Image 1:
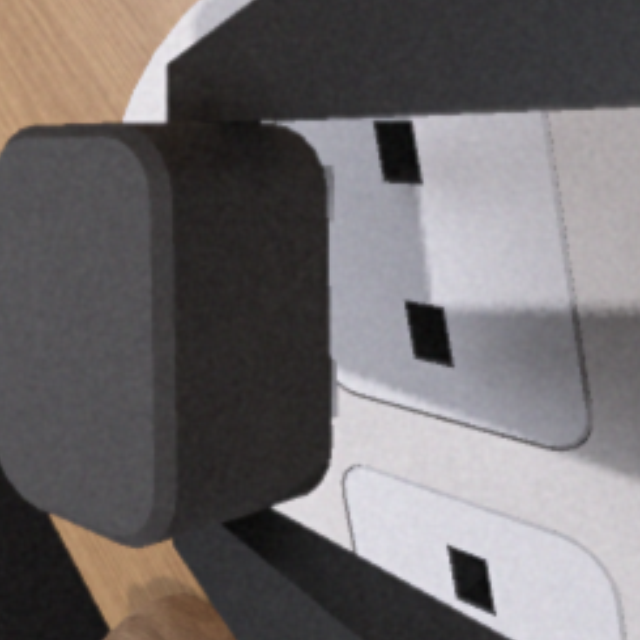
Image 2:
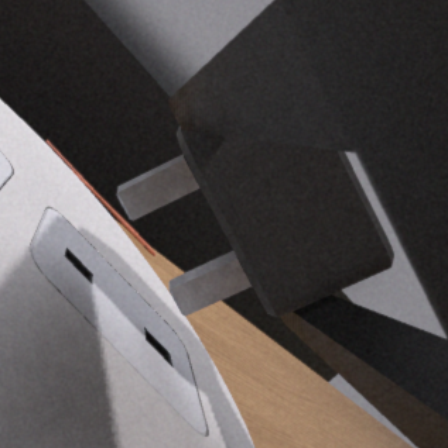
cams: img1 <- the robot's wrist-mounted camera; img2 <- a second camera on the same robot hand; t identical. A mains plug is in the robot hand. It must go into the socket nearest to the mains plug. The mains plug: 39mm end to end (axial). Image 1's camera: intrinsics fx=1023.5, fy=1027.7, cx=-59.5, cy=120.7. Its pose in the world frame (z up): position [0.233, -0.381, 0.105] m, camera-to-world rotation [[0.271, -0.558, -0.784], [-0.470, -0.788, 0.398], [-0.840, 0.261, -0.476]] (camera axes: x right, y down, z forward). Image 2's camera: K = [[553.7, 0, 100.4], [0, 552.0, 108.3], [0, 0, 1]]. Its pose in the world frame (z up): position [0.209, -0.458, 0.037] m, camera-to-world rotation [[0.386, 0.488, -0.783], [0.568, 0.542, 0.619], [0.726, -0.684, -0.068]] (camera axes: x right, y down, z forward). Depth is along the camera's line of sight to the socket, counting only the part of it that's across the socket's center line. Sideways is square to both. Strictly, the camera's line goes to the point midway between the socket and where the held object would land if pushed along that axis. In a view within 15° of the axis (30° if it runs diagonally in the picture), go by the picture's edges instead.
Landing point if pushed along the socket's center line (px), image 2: (110, 287)
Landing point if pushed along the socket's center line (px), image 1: (381, 258)
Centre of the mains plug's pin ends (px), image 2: (149, 252)
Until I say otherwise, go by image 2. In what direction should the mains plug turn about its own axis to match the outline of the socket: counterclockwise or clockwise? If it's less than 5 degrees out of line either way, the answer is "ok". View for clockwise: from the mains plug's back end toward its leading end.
ok
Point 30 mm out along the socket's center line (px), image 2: (236, 200)
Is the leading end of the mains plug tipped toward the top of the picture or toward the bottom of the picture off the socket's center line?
Up
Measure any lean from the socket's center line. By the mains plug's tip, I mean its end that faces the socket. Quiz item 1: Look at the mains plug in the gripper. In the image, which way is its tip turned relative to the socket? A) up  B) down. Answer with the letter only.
A
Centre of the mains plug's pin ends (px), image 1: (323, 288)
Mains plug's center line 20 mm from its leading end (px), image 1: (204, 305)
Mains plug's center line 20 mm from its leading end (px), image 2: (241, 208)
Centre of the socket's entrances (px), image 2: (118, 306)
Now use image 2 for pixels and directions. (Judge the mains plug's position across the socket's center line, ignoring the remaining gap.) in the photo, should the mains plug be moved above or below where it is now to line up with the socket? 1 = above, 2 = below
2
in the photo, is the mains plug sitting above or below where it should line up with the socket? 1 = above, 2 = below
1
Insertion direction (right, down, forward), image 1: [0.84, -0.26, 0.48]
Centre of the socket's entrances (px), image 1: (413, 244)
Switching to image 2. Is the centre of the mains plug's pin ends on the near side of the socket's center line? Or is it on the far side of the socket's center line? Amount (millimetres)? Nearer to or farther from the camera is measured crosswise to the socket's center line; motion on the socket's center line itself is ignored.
Far side, 3.7 mm
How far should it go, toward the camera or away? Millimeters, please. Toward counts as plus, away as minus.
+3.7 mm
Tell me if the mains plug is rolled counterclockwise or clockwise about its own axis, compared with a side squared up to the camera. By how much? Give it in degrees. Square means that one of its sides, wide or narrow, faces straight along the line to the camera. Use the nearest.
Counterclockwise, 21 degrees
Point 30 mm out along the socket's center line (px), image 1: (230, 337)
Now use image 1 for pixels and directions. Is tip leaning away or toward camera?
away
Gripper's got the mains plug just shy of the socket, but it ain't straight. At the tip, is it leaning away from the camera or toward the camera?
Away
